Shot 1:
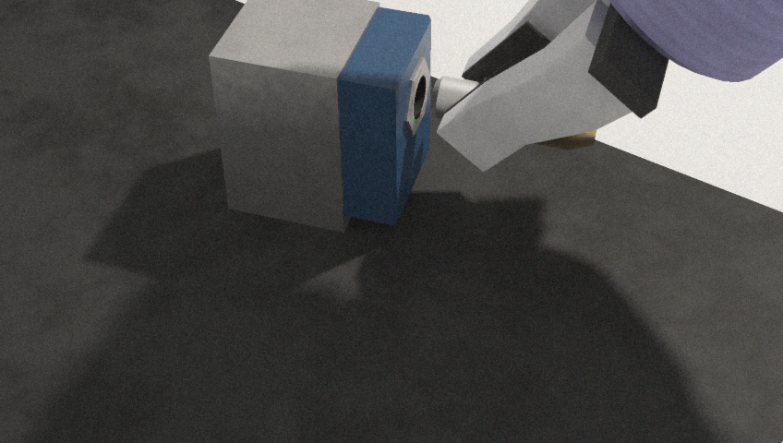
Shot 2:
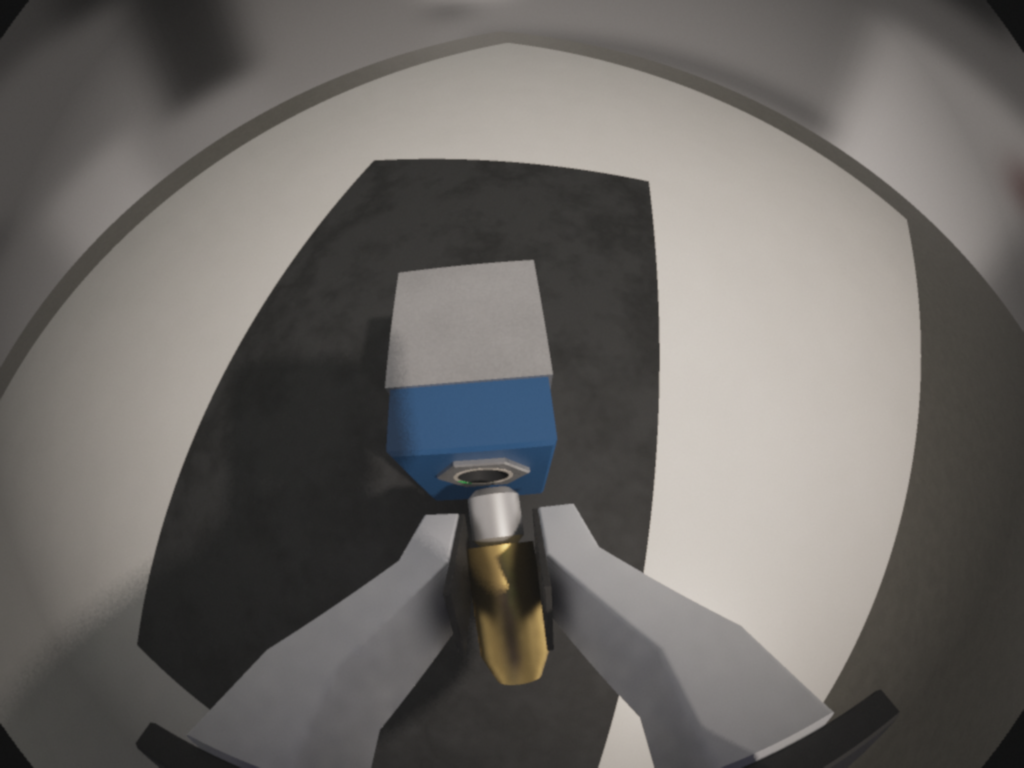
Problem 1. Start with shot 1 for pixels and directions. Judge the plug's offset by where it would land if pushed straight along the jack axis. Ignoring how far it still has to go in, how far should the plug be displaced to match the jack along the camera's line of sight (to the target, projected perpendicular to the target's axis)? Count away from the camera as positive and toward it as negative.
-1.5 mm

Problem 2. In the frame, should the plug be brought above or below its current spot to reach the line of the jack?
Below

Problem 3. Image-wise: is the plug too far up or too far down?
Too far up

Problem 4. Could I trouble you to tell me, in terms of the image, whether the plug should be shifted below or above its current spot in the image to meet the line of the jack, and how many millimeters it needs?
Below, 1.3 mm

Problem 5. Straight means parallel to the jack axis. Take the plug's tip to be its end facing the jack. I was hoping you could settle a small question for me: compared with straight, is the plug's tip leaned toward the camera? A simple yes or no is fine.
Yes

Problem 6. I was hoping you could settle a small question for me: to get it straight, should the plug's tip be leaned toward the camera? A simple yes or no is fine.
No
